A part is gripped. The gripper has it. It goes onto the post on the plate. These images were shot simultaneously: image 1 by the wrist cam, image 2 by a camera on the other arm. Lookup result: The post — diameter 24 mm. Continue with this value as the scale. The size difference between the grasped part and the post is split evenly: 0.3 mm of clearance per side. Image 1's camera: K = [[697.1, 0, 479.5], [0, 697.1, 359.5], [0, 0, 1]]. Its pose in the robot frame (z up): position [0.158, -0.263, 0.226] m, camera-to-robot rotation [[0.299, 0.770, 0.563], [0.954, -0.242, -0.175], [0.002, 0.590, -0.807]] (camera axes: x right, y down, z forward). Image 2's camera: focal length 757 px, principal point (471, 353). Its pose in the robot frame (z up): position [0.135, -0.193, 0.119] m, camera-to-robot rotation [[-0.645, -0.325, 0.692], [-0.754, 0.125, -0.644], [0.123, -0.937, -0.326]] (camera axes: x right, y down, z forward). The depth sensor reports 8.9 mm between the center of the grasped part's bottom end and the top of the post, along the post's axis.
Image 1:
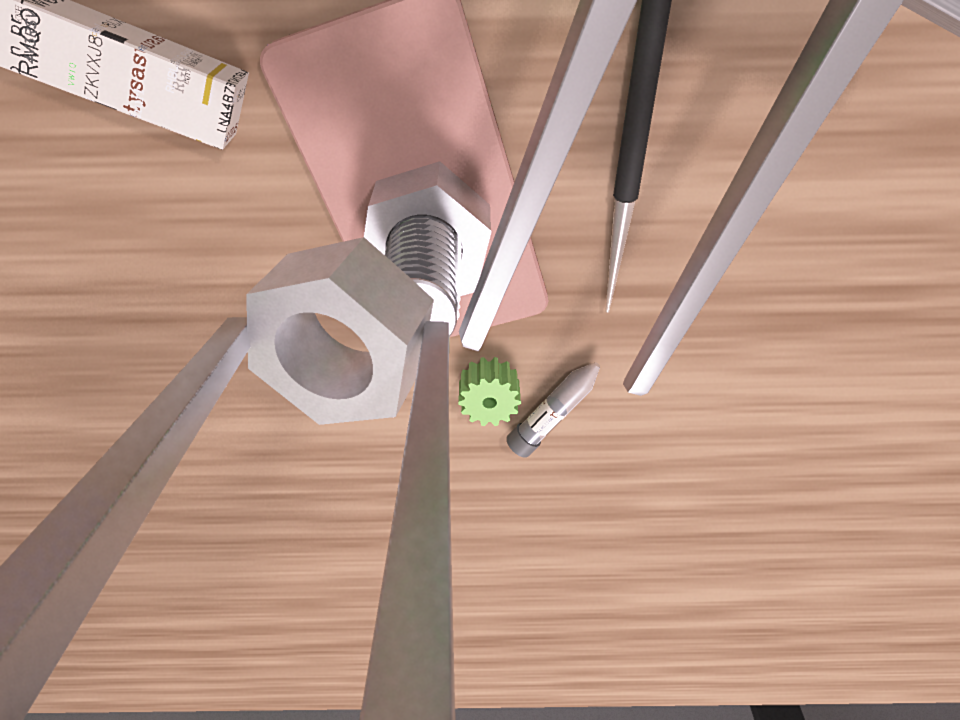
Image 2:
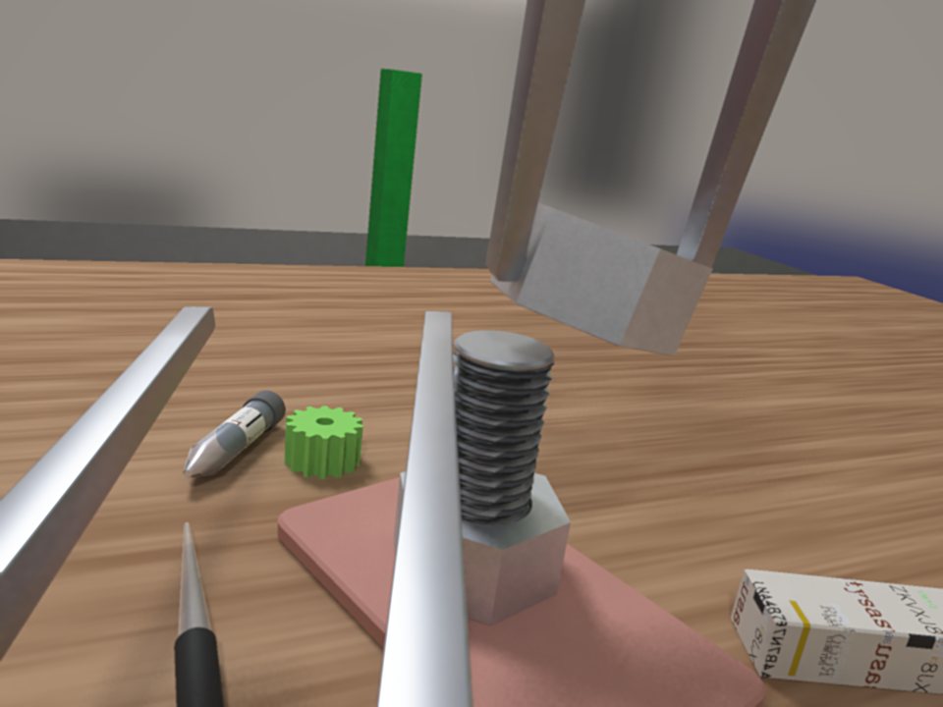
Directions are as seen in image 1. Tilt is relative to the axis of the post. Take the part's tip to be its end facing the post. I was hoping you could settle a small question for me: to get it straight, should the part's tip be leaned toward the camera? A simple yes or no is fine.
No

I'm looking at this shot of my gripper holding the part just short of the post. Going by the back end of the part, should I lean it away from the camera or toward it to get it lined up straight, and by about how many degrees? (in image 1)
Toward the camera, 4°

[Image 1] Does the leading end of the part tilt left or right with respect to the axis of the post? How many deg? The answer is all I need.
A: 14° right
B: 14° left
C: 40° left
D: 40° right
A

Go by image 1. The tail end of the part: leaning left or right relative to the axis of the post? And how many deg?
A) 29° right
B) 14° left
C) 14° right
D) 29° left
B

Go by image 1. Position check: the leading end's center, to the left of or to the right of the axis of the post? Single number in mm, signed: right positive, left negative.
-15.1

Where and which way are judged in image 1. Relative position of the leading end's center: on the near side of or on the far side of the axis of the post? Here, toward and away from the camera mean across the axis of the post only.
near side

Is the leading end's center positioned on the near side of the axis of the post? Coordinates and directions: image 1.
yes
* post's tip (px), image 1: (415, 317)
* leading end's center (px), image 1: (357, 312)
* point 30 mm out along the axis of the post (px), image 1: (405, 385)
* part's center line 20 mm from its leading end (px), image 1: (324, 356)
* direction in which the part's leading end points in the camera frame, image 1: [0.25, -0.57, 0.78]
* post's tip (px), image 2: (504, 345)
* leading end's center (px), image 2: (579, 318)
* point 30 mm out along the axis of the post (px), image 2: (523, 214)
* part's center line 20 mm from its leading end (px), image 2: (613, 233)
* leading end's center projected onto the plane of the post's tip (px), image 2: (572, 355)
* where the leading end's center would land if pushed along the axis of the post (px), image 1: (362, 294)
